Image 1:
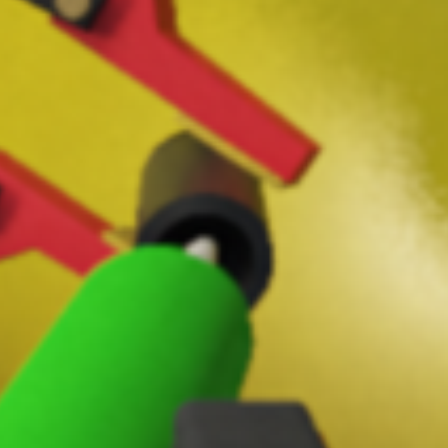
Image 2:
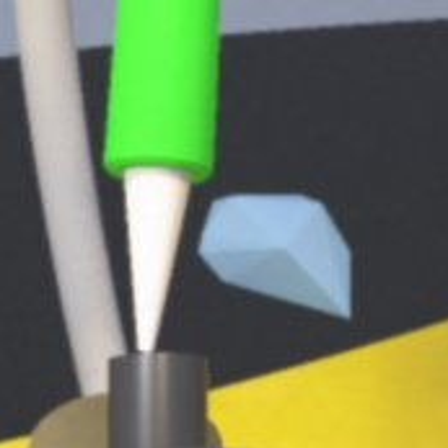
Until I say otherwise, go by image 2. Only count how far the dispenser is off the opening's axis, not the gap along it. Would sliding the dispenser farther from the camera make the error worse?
No

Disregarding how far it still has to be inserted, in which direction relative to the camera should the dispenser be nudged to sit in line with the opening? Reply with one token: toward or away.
away

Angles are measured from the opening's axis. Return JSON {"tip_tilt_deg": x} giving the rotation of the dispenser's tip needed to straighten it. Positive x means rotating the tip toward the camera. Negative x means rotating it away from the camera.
{"tip_tilt_deg": 8}

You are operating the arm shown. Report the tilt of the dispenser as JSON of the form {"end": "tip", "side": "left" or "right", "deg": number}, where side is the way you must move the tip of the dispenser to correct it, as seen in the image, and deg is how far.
{"end": "tip", "side": "right", "deg": 4}

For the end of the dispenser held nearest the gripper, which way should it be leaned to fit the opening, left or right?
left

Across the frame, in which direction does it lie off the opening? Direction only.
left

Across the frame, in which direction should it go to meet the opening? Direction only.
right
